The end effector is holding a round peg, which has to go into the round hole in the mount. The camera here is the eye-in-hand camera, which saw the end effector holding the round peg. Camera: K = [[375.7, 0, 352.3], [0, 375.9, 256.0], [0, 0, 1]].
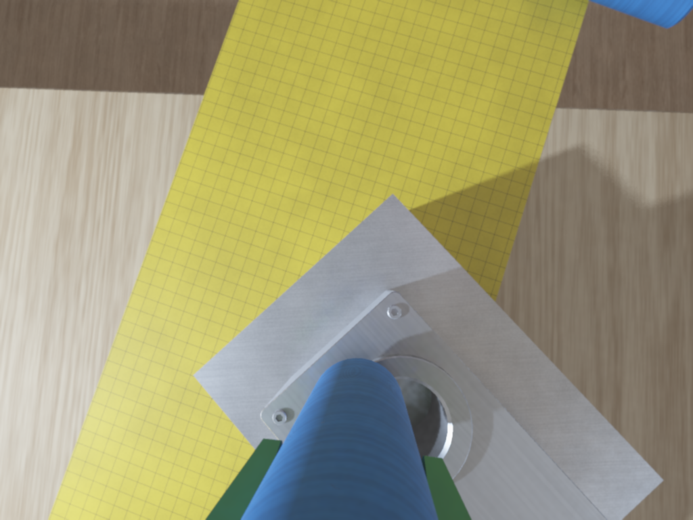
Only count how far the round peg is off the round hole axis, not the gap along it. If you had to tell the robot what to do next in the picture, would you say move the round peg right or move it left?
I'd say move it right.
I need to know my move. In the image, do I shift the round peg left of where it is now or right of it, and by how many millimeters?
Right of it, 13.3 mm
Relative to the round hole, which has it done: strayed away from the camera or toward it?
toward
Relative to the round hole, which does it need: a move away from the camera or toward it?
away
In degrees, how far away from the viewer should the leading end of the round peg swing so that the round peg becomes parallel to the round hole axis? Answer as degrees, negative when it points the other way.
0
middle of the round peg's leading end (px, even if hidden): [357, 402]
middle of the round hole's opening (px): [402, 427]
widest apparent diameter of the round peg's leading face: 80 px
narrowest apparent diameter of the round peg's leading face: 77 px
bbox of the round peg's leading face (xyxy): [319, 363, 396, 442]
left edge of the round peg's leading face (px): [319, 404]
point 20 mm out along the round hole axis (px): [408, 455]
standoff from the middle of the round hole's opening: 3.8 mm
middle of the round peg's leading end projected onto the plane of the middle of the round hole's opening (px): [358, 399]
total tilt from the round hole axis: 0°
